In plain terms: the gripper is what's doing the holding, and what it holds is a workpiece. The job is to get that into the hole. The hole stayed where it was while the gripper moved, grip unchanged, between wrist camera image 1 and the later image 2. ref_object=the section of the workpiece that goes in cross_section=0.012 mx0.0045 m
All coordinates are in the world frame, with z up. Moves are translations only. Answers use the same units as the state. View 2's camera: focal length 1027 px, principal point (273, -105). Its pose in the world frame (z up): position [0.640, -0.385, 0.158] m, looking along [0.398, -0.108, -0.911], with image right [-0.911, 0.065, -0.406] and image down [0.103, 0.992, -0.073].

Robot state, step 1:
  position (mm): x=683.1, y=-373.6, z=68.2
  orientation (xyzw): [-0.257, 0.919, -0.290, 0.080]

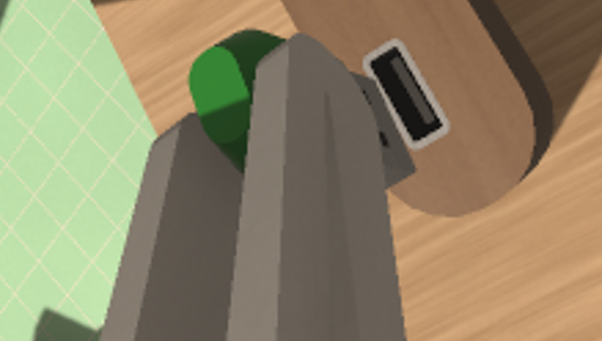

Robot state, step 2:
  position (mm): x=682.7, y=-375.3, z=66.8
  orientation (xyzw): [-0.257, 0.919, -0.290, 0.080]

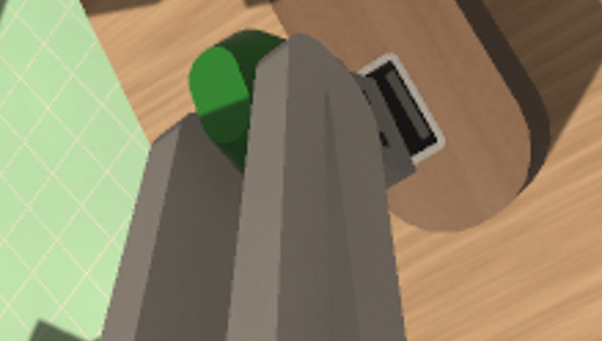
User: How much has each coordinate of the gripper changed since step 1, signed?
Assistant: x=-0.4, y=-1.7, z=-1.4
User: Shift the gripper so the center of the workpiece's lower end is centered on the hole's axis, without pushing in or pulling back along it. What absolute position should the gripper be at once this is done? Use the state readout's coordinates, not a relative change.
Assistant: x=685.8, y=-376.1, z=66.8
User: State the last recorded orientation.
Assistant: [-0.257, 0.919, -0.290, 0.080]
